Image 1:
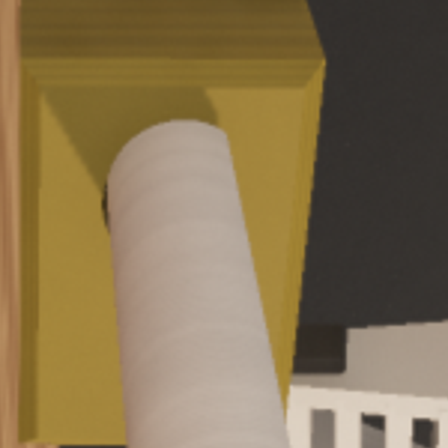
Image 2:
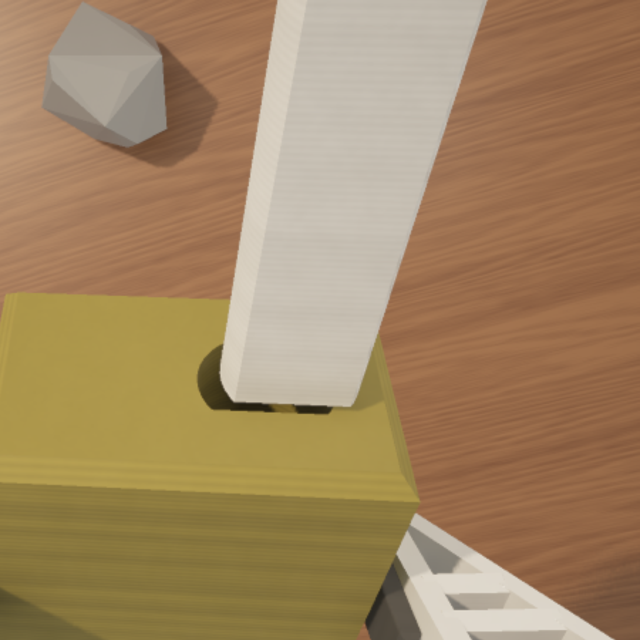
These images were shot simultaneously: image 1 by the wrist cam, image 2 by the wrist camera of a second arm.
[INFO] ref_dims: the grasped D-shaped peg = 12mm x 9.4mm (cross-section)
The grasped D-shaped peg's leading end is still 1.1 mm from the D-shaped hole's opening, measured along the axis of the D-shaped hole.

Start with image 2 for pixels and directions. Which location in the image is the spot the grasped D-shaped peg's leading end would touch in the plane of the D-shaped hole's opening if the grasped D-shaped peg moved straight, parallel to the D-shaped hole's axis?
(286, 384)
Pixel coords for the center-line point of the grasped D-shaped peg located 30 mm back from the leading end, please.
(370, 34)
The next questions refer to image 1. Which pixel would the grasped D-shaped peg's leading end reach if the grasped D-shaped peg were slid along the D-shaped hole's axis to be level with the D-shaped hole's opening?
(179, 183)
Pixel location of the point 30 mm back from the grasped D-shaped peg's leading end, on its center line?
(208, 382)
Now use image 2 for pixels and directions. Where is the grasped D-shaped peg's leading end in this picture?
(288, 376)
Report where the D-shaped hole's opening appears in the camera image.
(266, 382)
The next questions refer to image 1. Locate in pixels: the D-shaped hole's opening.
(176, 202)
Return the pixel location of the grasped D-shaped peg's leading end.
(179, 189)
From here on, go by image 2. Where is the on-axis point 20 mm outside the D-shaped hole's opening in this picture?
(308, 187)
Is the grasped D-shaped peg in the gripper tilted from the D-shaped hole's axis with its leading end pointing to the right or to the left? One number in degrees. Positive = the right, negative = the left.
0.0
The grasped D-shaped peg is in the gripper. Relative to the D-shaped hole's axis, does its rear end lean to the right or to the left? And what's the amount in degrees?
0.0°
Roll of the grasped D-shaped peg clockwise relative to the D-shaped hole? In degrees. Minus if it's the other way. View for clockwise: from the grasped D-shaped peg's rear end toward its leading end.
0.2
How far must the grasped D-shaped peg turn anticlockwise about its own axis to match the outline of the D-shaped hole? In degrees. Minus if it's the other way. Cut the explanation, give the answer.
0.2
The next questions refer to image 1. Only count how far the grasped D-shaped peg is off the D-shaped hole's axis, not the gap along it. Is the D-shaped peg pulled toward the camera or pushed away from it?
pulled
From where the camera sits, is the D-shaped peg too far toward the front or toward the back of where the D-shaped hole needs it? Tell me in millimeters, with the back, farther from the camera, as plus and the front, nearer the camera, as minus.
-2 mm
